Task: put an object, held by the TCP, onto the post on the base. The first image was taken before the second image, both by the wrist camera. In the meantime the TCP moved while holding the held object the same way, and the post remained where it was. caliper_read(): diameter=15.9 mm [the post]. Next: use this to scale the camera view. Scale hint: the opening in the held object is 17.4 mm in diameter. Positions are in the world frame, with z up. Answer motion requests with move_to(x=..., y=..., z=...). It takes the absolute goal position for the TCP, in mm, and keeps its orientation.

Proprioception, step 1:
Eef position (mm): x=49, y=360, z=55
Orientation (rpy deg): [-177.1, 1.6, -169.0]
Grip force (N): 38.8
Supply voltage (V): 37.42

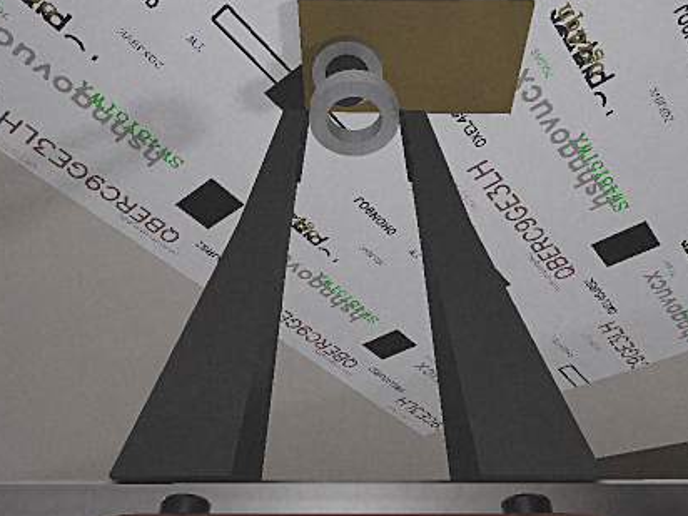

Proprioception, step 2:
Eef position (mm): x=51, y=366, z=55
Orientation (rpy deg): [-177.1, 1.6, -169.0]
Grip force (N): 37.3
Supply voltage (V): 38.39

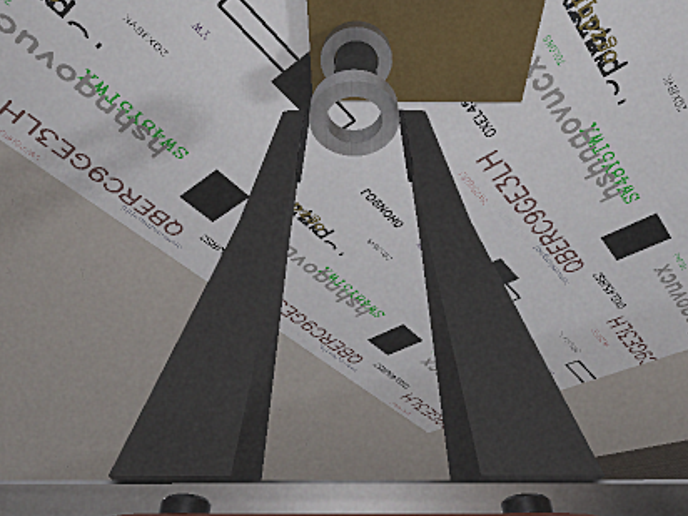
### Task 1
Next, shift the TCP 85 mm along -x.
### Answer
move_to(x=-34, y=366, z=55)

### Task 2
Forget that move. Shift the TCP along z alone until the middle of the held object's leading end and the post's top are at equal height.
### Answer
move_to(x=51, y=366, z=30)
